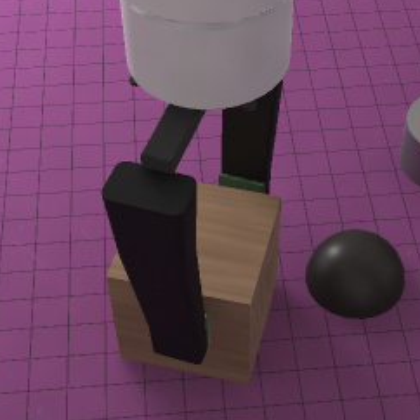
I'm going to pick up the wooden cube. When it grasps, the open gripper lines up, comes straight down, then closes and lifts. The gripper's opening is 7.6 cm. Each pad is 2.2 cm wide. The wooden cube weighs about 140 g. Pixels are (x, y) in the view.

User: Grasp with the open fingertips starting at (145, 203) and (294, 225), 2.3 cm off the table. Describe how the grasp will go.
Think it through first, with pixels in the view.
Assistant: Way in: clear.
Between the pads: nothing. They close 0.5 cm to the side of it.
Answer: The fingers miss it, and close on air.
